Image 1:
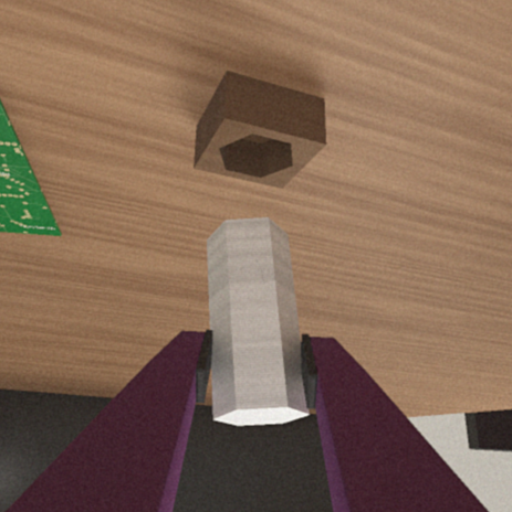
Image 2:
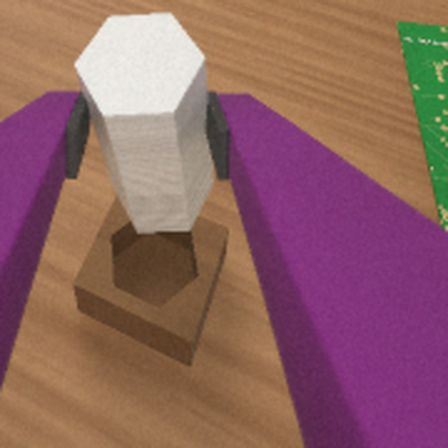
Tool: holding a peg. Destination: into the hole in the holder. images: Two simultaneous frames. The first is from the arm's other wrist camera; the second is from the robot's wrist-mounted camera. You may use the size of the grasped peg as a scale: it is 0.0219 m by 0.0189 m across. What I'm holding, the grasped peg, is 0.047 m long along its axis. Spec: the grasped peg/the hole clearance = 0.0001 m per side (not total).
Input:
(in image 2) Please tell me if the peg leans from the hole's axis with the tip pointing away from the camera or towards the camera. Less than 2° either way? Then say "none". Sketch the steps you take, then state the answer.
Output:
Tip at (163, 185)
30 mm back along its center line: (149, 114)
If it were straight, that would be at (163, 99)
The difference has a component of 13.7 px towards the camera
At about 4.62 px/mm, that's 13.7 / 4.62 = 3.0 mm
Its tail end leans asin(3.0 / 30) = 6° that way, so its tip points away from the camera
=> away
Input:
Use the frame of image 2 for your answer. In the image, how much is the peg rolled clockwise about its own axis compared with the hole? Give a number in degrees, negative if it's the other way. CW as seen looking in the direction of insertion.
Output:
-23
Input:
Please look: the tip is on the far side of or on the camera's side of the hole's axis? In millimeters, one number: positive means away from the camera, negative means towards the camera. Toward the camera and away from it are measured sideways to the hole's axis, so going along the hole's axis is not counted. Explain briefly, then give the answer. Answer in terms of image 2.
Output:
Image 2: tip at (163, 185), hole at (153, 255)
Image 1: tip at (247, 237), hole at (256, 157)
Let g be the gap along the axis, d the offset away from image 2's camera, and s the offset to the right in image 2
s ≈ 2.2 mm
In image 2 it looks 13.1 mm out along the axis: 0.41 g + 0.91 d - 0.02 s = 13.1
In image 1 it looks 21.0 mm out along the axis: 0.84 g + 0.54 d = 21.0
Solving: g = 22.1 mm, d = 4.5 mm
=> 4.5
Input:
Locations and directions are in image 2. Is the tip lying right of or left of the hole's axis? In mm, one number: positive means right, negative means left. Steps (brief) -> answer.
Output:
Tip at (163, 185), hole at (153, 255)
Gap along the axis ≈ 22.0 mm
Pushed straight in, it lands at (163, 234)
Its miss has a component of 9.6 px right
Scale that way ≈ 4.26 px/mm
Offset = 9.6 / 4.26 = 2.3 mm
=> 2.3
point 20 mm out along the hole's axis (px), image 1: (255, 223)
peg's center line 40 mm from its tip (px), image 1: (258, 385)
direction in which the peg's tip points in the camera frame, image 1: [-0.04, -0.89, 0.45]
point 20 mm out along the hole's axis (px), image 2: (152, 211)
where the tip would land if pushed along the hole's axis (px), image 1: (248, 166)
